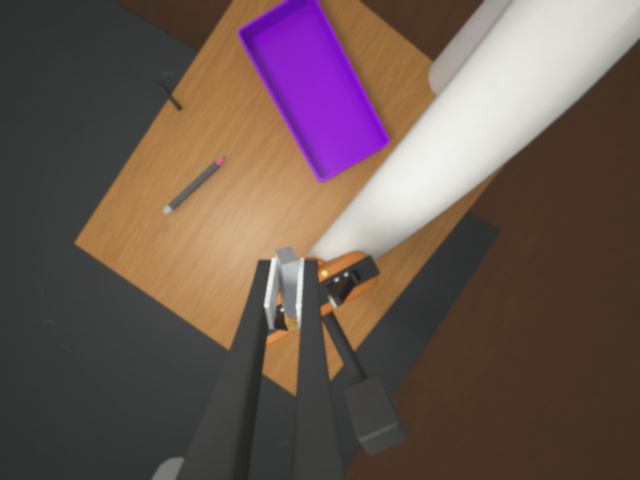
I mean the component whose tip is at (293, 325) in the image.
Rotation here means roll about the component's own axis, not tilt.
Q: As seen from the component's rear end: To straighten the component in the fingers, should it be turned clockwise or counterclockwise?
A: clockwise
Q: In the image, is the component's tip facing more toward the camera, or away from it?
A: away
